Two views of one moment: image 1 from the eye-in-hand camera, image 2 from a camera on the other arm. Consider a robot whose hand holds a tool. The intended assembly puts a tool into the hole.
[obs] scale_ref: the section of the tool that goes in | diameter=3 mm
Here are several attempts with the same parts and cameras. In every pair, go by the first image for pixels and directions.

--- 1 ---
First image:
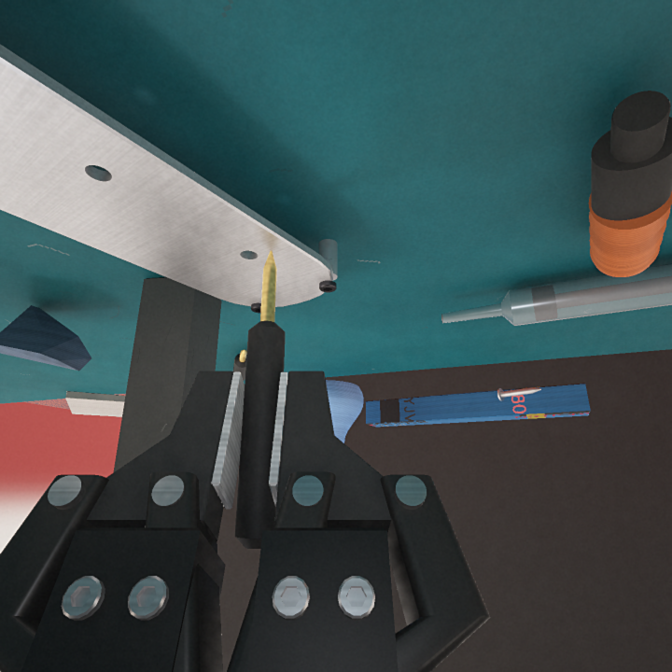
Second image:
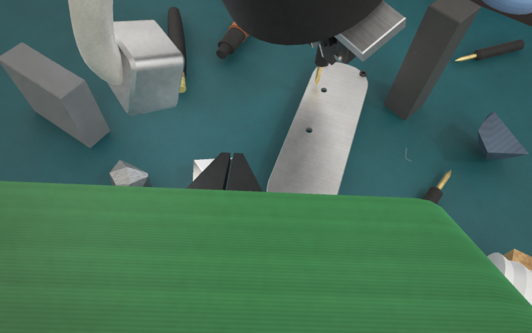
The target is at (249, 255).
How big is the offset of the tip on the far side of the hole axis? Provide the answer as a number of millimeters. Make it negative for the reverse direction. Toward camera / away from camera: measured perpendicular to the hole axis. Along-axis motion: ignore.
-3.1
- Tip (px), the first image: (271, 251)
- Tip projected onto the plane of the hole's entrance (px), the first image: (271, 250)

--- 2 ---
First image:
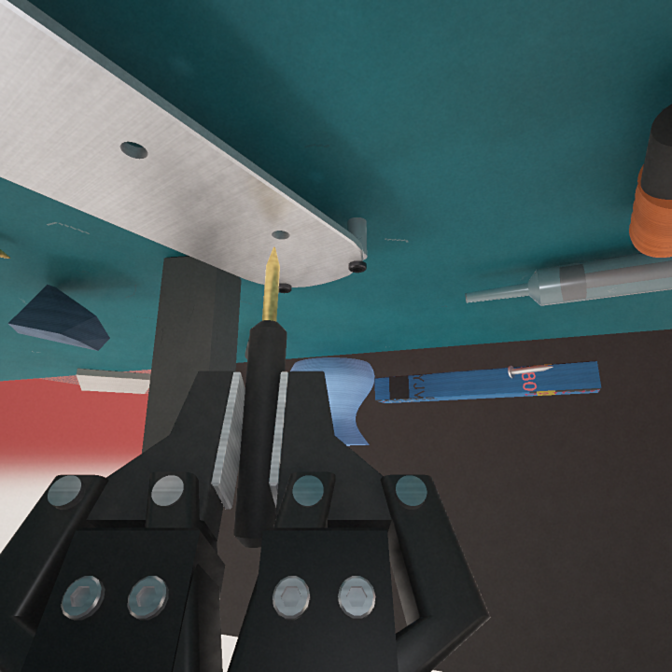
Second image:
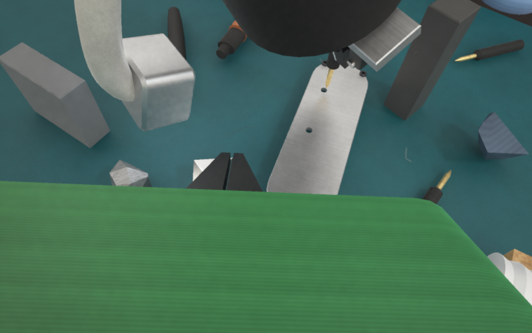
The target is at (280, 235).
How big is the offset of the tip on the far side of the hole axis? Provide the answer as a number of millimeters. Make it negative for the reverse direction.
0.3
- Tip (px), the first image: (274, 247)
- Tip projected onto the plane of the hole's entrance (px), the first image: (274, 235)

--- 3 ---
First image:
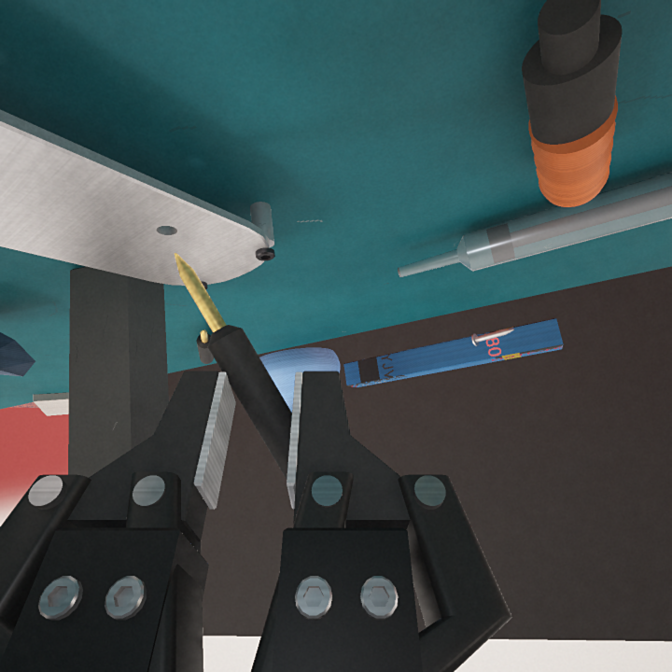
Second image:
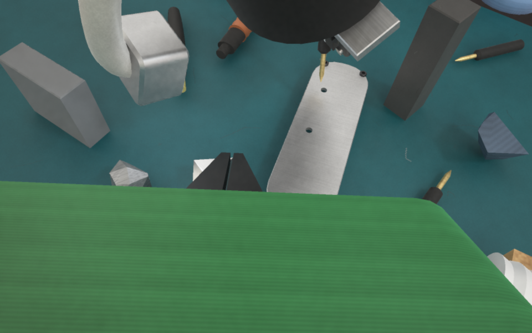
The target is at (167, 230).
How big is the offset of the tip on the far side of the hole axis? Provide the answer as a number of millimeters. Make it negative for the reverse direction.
-2.7
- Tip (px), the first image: (175, 253)
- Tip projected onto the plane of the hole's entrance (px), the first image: (173, 224)

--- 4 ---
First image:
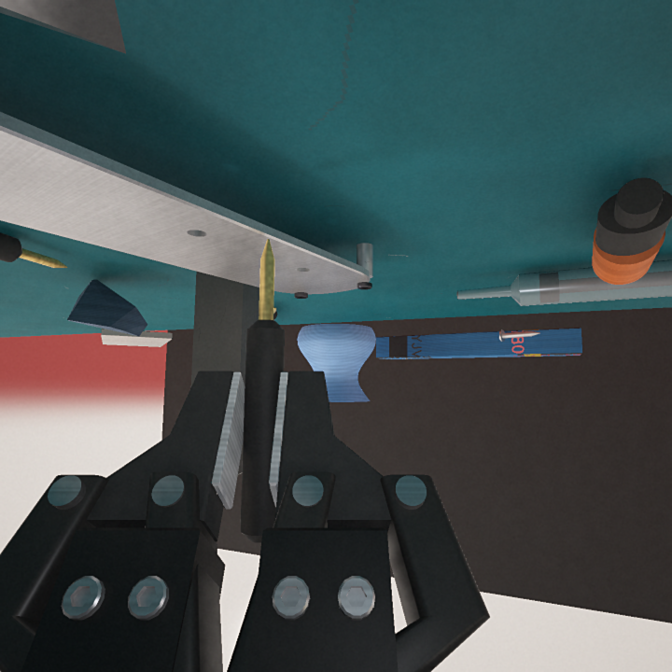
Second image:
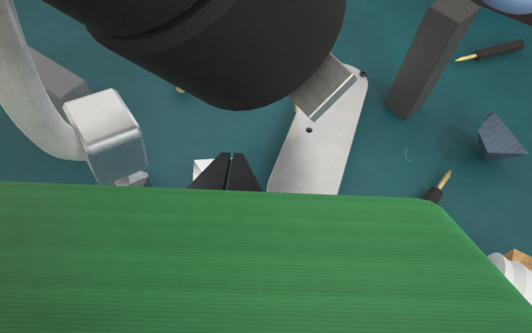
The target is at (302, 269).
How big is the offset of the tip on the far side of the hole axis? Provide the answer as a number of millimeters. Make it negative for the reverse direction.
-25.2
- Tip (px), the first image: (268, 239)
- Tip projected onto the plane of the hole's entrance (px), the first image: (268, 235)

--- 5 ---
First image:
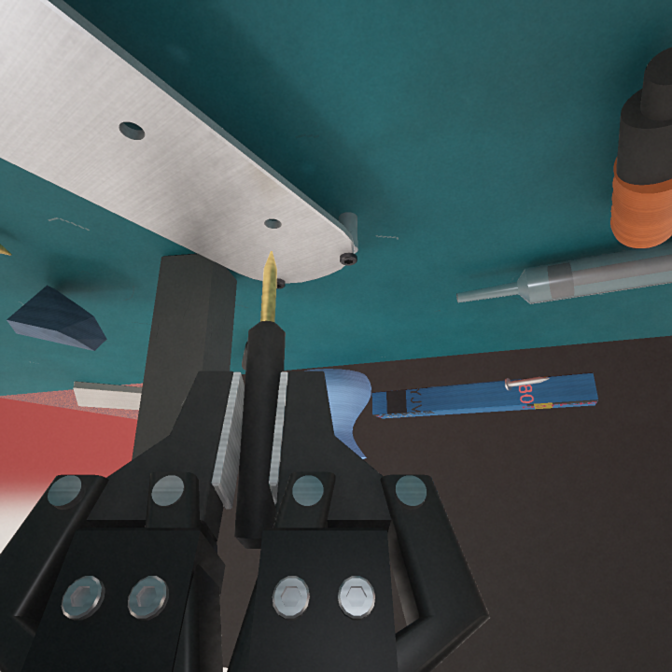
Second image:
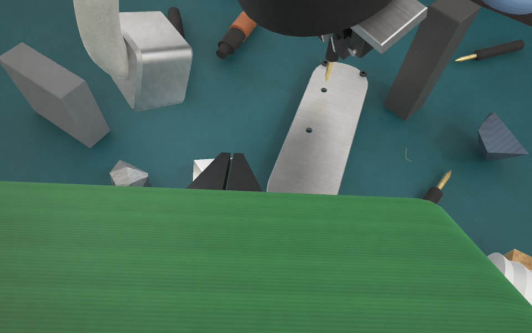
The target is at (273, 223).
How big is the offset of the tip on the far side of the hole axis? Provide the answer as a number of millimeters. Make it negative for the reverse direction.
0.0
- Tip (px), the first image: (271, 251)
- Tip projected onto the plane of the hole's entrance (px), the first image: (273, 223)
